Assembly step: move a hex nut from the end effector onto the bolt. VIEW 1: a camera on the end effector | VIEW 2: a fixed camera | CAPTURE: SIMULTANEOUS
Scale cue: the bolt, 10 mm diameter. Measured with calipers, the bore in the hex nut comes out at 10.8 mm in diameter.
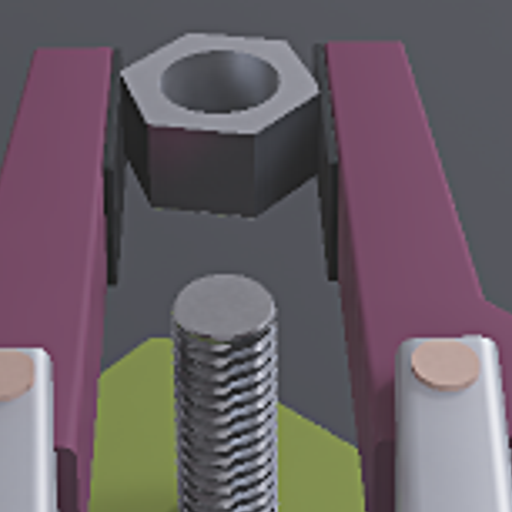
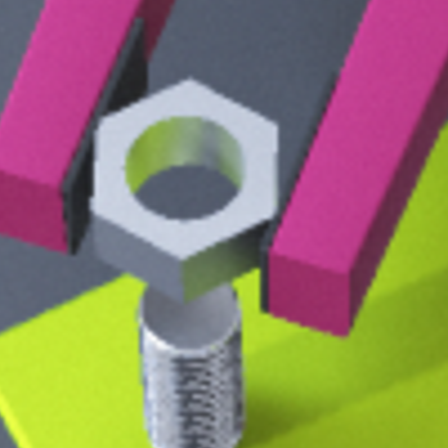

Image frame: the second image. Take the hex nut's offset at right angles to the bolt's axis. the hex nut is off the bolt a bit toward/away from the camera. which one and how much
away, 0.9 mm
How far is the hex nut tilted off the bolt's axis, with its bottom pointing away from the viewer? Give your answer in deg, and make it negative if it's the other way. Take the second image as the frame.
0
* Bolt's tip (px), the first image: (223,304)
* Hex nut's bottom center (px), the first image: (221,163)
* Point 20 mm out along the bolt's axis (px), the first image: (219,117)
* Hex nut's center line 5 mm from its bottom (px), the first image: (220,115)
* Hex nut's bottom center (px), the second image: (187,215)
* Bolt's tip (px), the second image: (189,307)
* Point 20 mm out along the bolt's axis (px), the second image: (183,200)
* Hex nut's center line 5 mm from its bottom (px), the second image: (186,187)
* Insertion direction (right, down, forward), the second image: [0.03, 0.51, 0.86]
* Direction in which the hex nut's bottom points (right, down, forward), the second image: [0.03, 0.51, 0.86]
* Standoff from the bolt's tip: 15.8 mm
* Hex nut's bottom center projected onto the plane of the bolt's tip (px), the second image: (191,299)
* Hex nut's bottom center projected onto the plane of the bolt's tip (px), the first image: (224,310)
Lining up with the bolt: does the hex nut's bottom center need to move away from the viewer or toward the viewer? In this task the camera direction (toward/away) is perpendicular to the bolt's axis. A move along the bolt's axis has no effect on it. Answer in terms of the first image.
Away
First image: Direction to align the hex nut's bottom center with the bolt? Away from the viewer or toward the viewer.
Away
